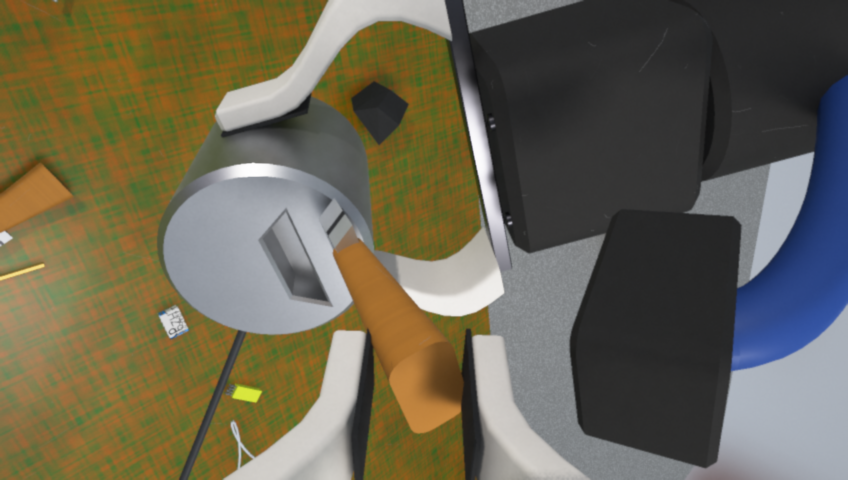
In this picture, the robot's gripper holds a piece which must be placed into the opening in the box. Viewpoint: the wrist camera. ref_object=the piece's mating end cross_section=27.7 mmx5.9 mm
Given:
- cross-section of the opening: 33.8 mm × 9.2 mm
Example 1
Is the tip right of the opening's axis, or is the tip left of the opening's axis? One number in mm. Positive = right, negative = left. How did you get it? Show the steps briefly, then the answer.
Tip at (339,239), opening at (293,266)
Gap along the axis ≈ 2.6 mm
Pushed straight in, it lands at (339,234)
Its miss has a component of 43.8 px right
Scale that way ≈ 3.59 px/mm
Offset = 43.8 / 3.59 = 12.2 mm
=> 12.2
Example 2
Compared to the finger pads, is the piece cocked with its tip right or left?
left
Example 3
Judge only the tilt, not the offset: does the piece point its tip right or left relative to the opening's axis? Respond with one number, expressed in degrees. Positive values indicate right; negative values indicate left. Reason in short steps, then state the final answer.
Tip at (339,239)
50 mm back along its center line: (418,369)
If it were straight, that would be at (336,381)
The difference has a component of 82.4 px right
At about 4.93 px/mm, that's 82.4 / 4.93 = 16.7 mm
Its back end leans asin(16.7 / 50) = 20° that way, so its tip points left
=> -20
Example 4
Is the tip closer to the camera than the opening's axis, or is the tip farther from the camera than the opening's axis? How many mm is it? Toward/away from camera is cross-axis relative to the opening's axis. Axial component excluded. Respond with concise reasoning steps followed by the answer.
Tip at (339,239), opening at (293,266)
Gap along the axis ≈ 2.6 mm
Pushed straight in, it lands at (339,234)
Its miss has a component of 35.1 px closer to the camera
Scale that way ≈ 2.88 px/mm
Offset = 35.1 / 2.88 = 12.2 mm
=> 12.2 mm closer
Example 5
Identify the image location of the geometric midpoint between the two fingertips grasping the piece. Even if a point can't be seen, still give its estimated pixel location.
(418,356)
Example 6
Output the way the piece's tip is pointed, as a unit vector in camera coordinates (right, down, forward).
[-0.44, -0.54, 0.72]
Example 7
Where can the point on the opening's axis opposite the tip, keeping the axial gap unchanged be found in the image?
(292,271)
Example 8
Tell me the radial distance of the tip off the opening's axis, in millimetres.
17.3
